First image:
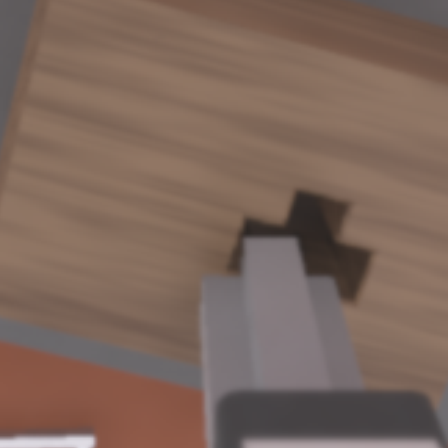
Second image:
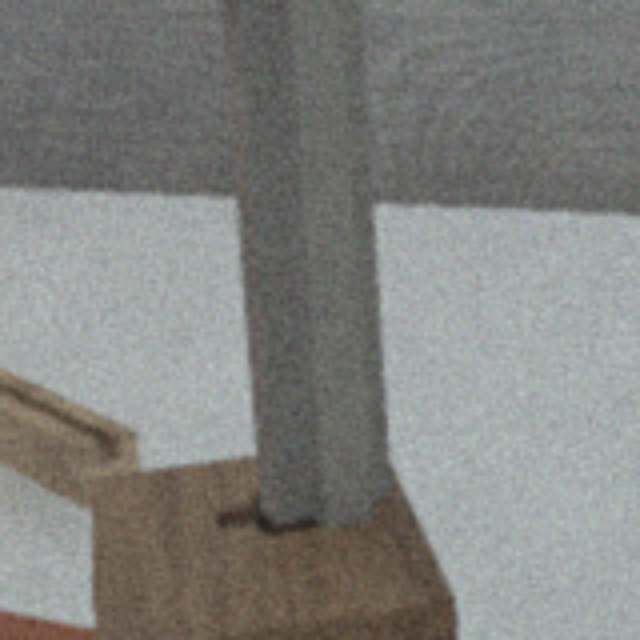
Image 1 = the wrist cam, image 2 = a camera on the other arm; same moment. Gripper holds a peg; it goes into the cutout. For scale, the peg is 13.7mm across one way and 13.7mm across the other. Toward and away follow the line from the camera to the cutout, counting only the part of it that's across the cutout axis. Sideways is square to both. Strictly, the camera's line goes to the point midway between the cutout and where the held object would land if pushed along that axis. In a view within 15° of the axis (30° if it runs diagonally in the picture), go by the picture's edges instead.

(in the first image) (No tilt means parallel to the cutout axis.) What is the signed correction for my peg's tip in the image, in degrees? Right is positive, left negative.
-3°

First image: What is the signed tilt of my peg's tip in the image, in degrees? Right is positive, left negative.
3°

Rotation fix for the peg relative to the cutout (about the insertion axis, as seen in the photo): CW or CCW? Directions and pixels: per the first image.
CW

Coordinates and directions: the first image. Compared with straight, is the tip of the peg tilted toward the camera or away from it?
The tip is tilted 2° away from the camera.

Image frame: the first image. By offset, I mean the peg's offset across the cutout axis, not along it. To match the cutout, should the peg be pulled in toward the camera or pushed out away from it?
Pulled in

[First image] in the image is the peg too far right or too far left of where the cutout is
too far left

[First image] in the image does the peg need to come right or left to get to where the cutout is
right

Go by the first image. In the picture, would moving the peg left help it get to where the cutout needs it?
No
